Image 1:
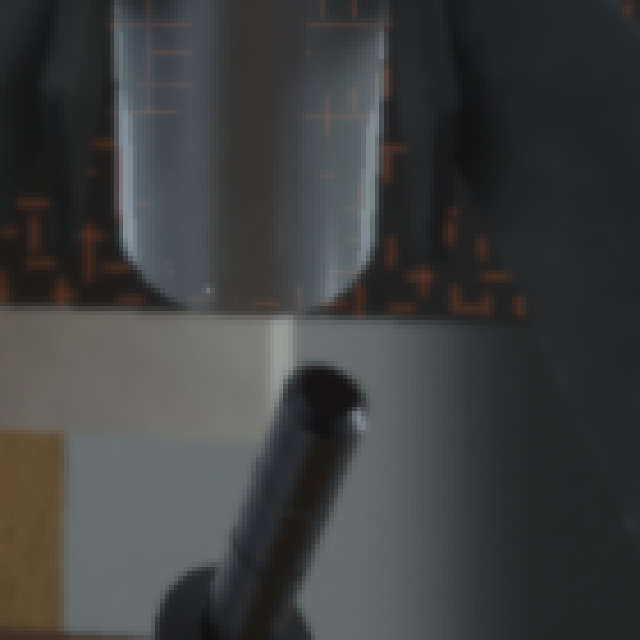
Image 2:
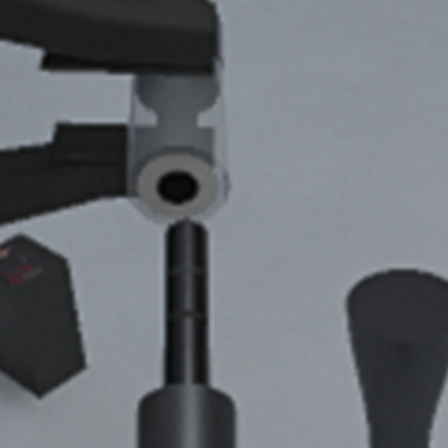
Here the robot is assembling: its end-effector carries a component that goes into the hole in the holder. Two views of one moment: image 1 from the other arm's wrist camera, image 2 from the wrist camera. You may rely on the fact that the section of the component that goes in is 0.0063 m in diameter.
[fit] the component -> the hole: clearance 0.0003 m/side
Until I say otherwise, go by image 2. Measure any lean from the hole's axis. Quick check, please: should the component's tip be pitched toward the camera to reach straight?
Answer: No
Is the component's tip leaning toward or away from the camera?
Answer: It's leaning toward the camera.
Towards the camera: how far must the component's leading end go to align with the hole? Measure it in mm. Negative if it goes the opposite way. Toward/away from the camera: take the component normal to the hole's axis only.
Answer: -6
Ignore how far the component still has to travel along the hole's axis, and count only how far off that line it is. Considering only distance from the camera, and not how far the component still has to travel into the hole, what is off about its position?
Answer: It is too close to the camera
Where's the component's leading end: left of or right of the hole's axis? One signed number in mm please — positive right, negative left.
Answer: 1
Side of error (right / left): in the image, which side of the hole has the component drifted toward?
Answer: Right
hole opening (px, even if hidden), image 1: [246, 221]
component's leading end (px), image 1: [329, 391]
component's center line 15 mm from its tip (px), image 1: [279, 523]
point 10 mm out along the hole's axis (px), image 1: [245, 327]
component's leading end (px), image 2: [186, 228]
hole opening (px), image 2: [177, 187]
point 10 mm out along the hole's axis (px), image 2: [177, 227]
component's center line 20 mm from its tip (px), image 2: [186, 344]
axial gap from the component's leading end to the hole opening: 18 mm
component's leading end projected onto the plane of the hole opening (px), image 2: [186, 156]
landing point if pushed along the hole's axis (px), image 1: [337, 209]
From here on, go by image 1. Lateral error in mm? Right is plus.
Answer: 6 mm
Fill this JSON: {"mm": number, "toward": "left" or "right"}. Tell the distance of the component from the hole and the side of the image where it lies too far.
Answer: {"mm": 6, "toward": "right"}
